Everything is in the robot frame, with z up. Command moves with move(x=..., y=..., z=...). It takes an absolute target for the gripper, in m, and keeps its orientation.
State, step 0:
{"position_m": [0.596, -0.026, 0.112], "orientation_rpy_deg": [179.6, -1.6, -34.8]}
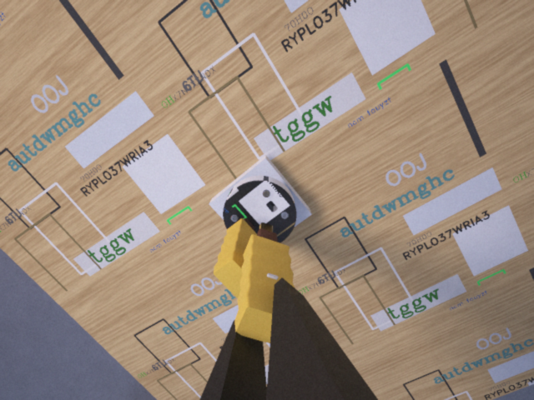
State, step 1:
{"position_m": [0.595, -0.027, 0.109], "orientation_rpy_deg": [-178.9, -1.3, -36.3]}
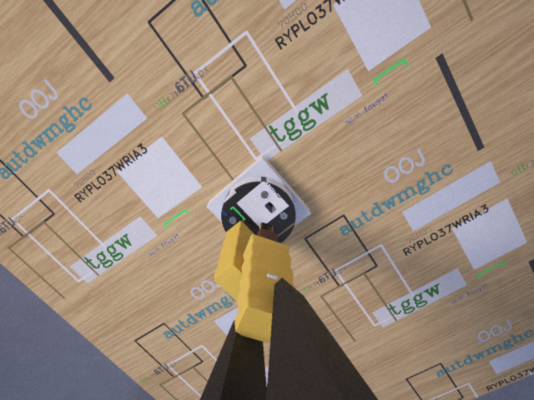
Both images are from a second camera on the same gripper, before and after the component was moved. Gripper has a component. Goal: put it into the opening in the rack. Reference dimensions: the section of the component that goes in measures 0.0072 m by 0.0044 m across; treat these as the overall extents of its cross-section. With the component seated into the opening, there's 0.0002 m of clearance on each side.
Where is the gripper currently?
[0.595, -0.027, 0.109]
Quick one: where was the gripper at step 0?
[0.596, -0.026, 0.112]
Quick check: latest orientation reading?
[-178.9, -1.3, -36.3]
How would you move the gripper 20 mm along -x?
move(x=0.575, y=-0.027, z=0.109)
